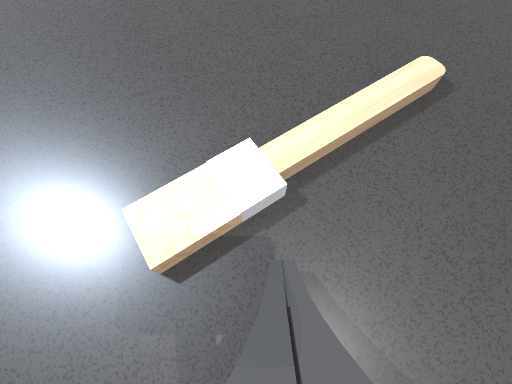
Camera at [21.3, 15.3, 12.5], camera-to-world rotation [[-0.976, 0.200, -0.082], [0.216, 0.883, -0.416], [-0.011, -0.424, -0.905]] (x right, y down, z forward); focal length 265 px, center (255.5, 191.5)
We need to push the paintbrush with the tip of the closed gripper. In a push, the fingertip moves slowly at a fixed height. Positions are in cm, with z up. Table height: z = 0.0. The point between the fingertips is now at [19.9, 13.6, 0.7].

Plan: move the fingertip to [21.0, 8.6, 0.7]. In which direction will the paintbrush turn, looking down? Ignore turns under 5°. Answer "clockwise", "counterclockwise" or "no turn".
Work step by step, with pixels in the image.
The push goes from [281, 265] to [234, 172].
In the image, it goes mostly up.
The center of mass is at [288, 154].
The push's line passes left of the center of mass.
Pushing up, left of the center of mass, turns it clockwise.
Answer: clockwise

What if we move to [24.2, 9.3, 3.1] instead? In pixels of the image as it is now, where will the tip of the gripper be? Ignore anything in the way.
[155, 173]

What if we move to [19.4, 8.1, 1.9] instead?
[264, 144]

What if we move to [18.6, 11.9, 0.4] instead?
[297, 224]
